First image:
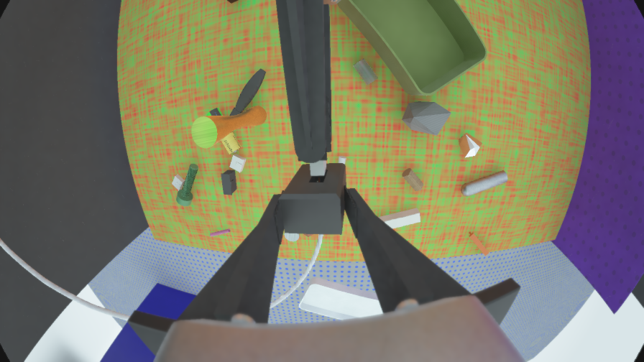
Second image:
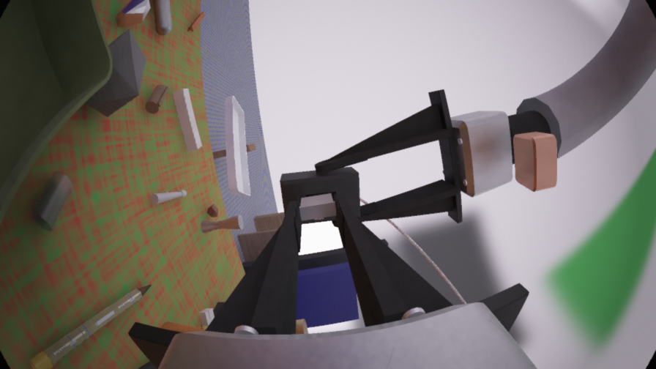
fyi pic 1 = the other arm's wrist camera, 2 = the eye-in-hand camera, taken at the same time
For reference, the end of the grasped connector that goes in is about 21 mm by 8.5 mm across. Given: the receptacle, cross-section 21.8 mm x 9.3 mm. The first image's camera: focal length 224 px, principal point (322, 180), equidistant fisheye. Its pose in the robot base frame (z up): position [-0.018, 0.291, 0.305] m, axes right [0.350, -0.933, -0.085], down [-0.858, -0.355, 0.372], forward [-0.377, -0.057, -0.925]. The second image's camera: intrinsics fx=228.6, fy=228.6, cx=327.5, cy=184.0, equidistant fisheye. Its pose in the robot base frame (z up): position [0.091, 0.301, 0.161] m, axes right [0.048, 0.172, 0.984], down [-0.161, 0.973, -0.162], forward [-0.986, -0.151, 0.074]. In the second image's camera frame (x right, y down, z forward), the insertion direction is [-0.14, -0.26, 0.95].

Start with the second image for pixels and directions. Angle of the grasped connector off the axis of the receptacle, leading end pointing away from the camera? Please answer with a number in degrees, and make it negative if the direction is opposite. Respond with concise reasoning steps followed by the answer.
If it were straight, the grasped connector would be seen about 20° from end-on
It's seen about 20° from end-on
Its back end leans 20 - 20 = 0°
Final answer: 0

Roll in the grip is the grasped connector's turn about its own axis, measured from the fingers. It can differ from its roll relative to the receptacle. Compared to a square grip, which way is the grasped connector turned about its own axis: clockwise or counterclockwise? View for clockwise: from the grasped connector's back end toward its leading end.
Counterclockwise

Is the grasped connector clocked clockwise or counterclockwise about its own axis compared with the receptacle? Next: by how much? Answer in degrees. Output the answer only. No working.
Counterclockwise, 4°

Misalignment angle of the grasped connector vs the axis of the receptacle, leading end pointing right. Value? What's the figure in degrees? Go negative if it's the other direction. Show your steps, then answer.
Leading end at (317, 201)
10 mm back along its center line: (317, 206)
If it were straight, that would be at (318, 206)
The difference has a component of 0.9 px left
At about 1.51 px/mm, that's 0.9 / 1.51 = 0.6 mm
Its back end leans asin(0.6 / 10) = 3° that way, so its leading end points right
Final answer: 3
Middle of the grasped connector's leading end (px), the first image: (319, 171)
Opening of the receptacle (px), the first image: (318, 175)
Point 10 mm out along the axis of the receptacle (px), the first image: (317, 161)
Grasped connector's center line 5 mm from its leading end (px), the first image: (318, 163)
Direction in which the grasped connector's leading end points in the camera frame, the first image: [0.07, 0.94, 0.33]
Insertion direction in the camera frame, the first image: [0.08, 0.92, 0.38]
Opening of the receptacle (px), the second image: (321, 199)
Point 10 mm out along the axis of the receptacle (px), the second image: (323, 204)
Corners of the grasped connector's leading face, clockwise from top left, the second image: (301, 197), (330, 193), (332, 204), (303, 209)
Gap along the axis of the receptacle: 2.1 mm
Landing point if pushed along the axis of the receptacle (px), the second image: (316, 200)
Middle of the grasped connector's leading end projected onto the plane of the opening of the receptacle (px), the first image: (319, 173)
